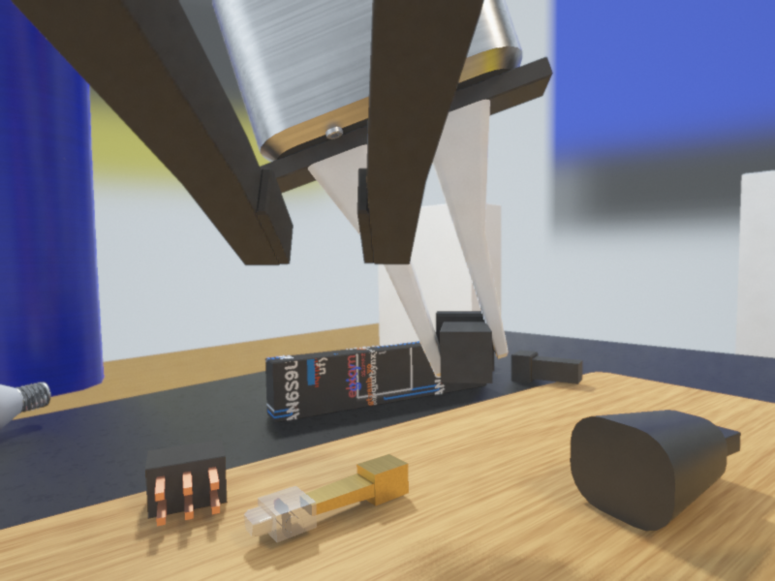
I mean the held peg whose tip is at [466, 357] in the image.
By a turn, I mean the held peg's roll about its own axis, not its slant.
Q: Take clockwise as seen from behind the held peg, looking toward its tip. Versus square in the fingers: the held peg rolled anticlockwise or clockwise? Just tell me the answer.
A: Anticlockwise
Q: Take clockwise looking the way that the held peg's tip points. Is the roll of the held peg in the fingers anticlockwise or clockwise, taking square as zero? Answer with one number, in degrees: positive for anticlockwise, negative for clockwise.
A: 18
